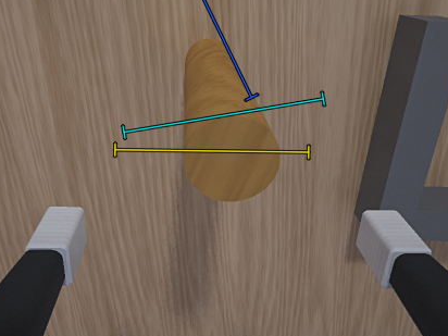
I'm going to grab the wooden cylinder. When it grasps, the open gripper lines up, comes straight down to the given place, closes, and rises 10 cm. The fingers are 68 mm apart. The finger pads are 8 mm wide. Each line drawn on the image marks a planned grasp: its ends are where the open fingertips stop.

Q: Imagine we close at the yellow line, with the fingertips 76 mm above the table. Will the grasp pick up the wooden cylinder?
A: No.
